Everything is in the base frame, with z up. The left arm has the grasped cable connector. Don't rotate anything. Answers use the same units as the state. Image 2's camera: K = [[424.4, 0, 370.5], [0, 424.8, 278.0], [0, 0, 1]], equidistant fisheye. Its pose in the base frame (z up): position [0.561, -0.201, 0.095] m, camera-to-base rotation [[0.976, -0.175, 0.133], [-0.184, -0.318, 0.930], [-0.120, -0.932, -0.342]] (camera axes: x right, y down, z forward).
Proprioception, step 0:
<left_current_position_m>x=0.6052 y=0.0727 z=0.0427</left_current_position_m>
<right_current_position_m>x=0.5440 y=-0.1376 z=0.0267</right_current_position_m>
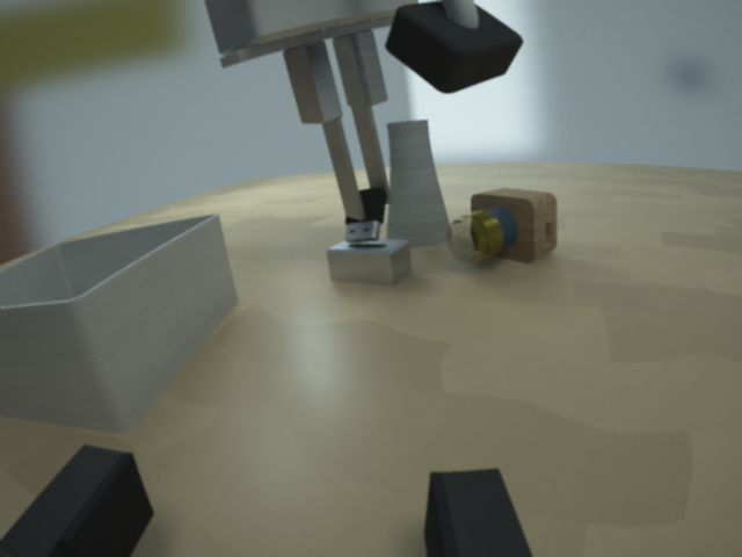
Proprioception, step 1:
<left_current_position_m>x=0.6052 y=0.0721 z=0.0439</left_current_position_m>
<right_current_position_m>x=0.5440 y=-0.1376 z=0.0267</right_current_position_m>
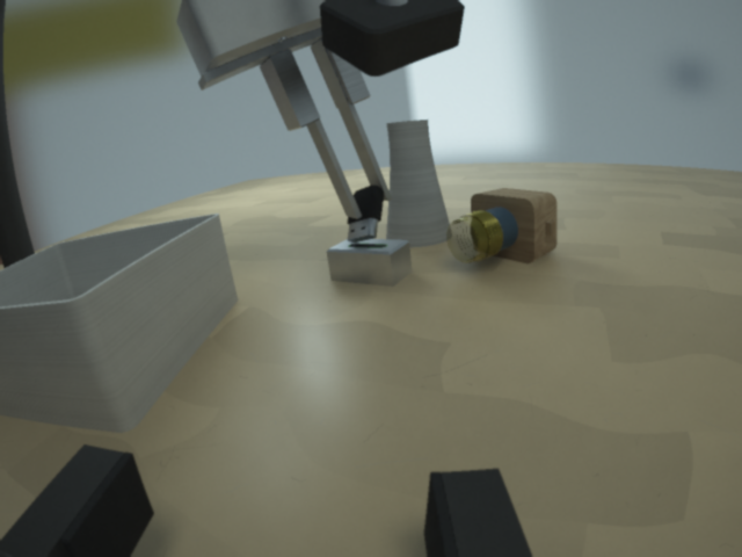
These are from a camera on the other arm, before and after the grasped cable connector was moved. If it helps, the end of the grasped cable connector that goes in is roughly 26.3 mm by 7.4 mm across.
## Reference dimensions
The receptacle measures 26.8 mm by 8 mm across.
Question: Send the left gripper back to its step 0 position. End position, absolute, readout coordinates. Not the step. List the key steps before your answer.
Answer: Now at x=0.6052 y=0.0721 z=0.0439
Move by x=0.0000 y=0.0006 z=-0.0012
x: 0.6052 + 0.0000 = 0.6052
y: 0.0721 + 0.0006 = 0.0727
z: 0.0439 - 0.0012 = 0.0427
=> x=0.6052 y=0.0727 z=0.0427
